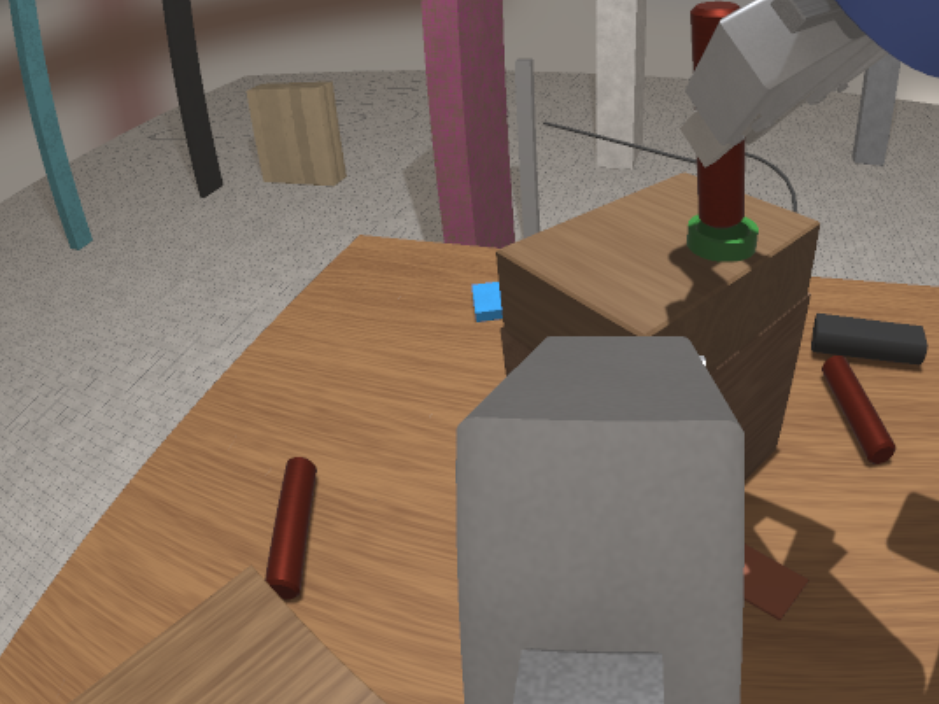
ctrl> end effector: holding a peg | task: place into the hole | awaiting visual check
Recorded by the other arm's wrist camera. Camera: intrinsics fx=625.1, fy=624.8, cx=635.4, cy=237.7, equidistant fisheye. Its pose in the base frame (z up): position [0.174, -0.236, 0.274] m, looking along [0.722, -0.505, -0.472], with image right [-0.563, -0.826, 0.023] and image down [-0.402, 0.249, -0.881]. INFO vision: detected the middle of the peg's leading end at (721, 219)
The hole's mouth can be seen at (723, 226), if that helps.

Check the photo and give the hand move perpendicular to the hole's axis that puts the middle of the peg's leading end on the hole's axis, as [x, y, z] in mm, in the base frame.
[-0.2, -1.3, 0.0]
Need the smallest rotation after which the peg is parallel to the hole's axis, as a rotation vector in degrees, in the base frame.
[7, 1, 0]
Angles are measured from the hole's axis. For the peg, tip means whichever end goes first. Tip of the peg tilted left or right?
Right
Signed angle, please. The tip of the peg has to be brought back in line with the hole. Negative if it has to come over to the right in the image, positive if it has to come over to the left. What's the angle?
5°
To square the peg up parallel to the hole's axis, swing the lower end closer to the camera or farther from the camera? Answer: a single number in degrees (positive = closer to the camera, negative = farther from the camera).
6
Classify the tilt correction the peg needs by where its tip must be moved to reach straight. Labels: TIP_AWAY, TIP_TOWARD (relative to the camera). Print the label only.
TIP_TOWARD
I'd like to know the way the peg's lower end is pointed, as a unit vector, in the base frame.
[0.01, -0.13, -0.99]
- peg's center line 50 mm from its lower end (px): (719, 102)
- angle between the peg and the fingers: 45°
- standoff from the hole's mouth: 3.7 mm
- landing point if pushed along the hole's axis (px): (720, 227)
